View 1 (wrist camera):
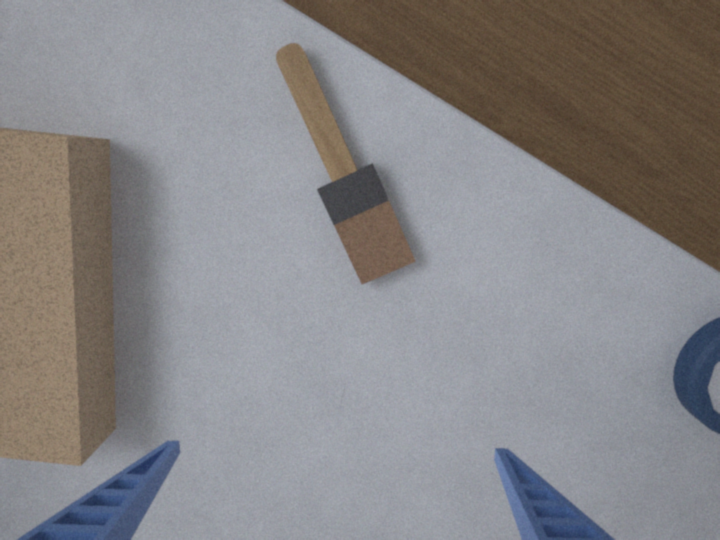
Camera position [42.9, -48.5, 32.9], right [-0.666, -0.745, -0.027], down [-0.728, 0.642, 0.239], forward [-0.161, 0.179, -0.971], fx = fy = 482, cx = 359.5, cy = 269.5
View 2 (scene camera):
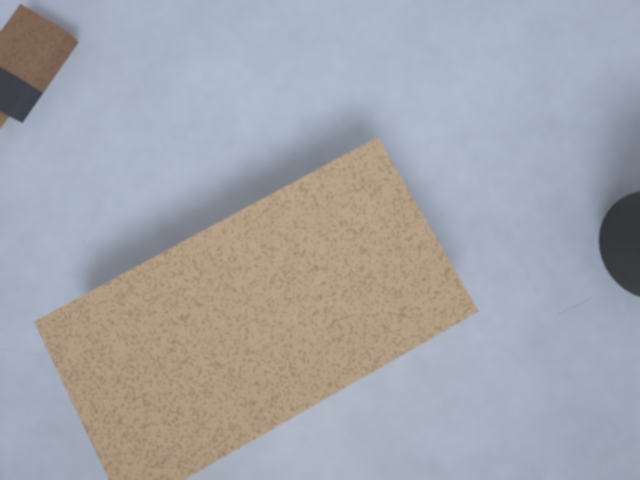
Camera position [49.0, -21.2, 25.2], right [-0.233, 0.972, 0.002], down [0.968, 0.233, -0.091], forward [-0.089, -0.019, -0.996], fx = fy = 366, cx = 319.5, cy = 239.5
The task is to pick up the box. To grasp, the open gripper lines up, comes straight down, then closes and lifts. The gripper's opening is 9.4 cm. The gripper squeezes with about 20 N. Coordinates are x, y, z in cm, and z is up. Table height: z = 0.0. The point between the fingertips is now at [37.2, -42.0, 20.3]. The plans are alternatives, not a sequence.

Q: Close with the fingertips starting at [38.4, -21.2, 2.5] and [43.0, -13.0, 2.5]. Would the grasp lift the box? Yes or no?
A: No

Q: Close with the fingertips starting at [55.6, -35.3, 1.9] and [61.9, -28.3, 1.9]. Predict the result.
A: A finger hits the box on the way in.

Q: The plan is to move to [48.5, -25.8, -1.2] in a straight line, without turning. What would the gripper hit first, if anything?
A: The box

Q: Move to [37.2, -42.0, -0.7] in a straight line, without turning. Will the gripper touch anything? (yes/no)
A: yes

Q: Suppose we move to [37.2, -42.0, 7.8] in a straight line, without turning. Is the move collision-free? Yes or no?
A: Yes
